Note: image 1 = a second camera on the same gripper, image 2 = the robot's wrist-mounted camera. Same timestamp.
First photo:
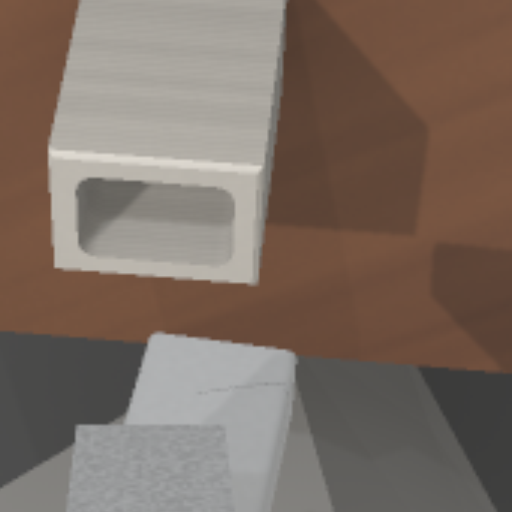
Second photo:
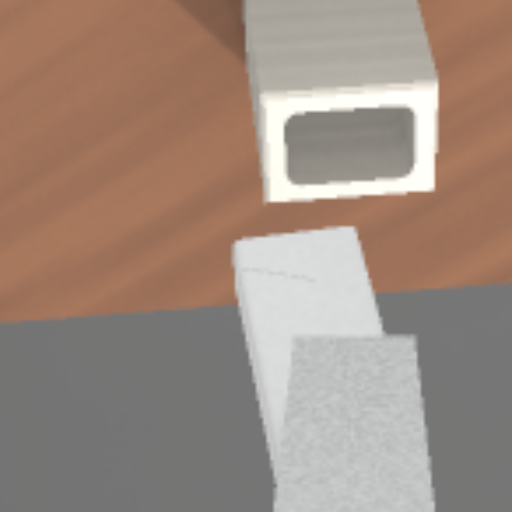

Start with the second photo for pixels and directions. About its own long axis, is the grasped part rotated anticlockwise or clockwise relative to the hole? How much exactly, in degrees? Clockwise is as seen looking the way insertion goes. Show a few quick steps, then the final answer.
Across its tip, its midline runs from (234, 268) to (355, 252)
Matched to the hole, that would run from (234, 268) to (355, 252)
So it's rolled about 0°
Answer: 0°

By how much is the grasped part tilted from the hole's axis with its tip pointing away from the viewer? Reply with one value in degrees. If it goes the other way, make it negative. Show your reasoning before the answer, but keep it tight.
Tip at (295, 260)
10 mm back along its center line: (317, 353)
If it were straight, that would be at (307, 344)
The difference has a component of 11.7 px away from the viewer
At about 9.81 px/mm, that's 11.7 / 9.81 = 1.2 mm
Its back end leans asin(1.2 / 10) = 7° that way, so its tip points toward the viewer
Answer: -7

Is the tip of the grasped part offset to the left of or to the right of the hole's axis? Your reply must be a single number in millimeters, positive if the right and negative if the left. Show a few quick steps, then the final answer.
Tip at (295, 260), hole at (350, 146)
Gap along the axis ≈ 14.2 mm
Pushed straight in, it lands at (279, 153)
Its miss has a component of 71.2 px to the left
Scale that way ≈ 11.83 px/mm
Offset = 71.2 / 11.83 = 6.0 mm
Answer: -6.0

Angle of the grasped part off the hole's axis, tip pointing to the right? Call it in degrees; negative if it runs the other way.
-3
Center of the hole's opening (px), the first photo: (155, 222)
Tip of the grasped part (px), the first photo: (221, 377)
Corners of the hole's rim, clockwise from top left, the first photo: (75, 176), (235, 188), (232, 267), (78, 255)
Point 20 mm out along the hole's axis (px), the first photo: (119, 437)
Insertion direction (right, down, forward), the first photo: [0.12, -0.82, 0.57]
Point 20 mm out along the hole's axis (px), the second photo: (380, 299)
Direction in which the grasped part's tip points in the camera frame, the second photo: [-0.19, -0.80, 0.57]
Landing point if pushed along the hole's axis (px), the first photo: (240, 226)

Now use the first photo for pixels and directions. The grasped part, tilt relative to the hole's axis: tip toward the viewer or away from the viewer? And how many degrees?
Away, 6°

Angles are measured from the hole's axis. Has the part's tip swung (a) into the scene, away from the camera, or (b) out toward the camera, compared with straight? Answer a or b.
a
